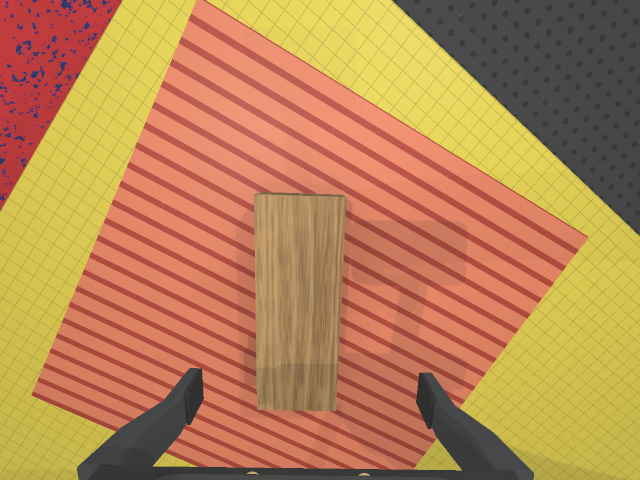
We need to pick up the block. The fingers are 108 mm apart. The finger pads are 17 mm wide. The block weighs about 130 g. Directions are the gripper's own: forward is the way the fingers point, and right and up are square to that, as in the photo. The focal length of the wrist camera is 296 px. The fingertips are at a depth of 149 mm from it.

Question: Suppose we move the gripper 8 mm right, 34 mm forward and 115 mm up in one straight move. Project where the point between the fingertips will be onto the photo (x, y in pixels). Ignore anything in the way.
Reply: [331, 154]

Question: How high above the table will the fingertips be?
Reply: 36 mm

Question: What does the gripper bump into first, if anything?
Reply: Nothing
